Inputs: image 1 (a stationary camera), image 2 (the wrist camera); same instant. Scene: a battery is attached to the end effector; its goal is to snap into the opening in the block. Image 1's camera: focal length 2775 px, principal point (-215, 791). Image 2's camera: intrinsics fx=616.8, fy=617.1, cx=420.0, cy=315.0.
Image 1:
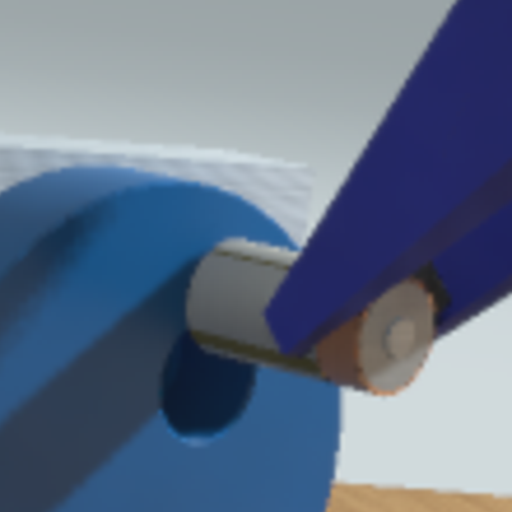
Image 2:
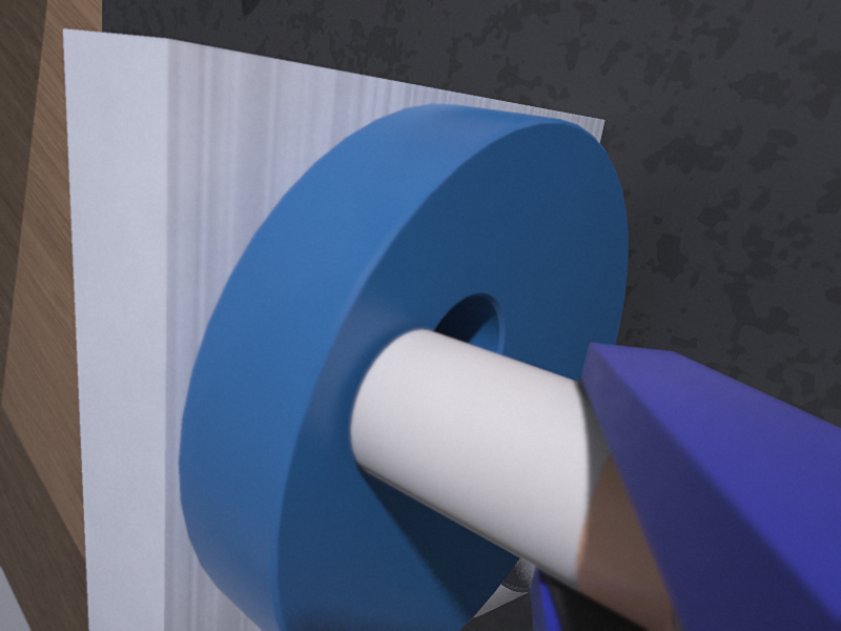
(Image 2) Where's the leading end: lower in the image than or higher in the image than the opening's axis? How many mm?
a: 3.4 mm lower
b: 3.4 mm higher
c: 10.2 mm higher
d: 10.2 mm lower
d
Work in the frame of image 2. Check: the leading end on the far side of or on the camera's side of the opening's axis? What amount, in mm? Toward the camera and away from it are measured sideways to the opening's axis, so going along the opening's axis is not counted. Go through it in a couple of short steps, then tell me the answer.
Image 2: leading end at (404, 402), opening at (461, 367)
Image 1: leading end at (225, 296), opening at (209, 379)
Let g be the gap along the axis, d the offset away from image 2's camera, and s the offset downward in image 2
s ≈ 10.2 mm
In image 2 it looks -6.7 mm out along the axis: 0.87 g + 0.49 d - 0.02 s = -6.7
In image 1 it looks -18.9 mm across the axis (down is positive): 0.95 d - 0.31 s = -18.9
Solving: g = 1.9 mm, d = -16.6 mm
Answer: camera's side, 16.6 mm
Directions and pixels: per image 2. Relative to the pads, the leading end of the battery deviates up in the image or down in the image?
down
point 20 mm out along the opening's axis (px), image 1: (270, 397)
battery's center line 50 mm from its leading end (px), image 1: (396, 337)
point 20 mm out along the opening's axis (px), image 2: (552, 407)
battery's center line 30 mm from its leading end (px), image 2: (563, 473)
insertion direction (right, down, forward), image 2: [-0.77, -0.31, 0.57]
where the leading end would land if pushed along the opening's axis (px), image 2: (396, 398)
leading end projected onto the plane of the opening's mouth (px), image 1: (220, 294)
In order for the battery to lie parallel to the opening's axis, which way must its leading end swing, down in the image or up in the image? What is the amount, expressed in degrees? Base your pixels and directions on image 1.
up, 1 degree
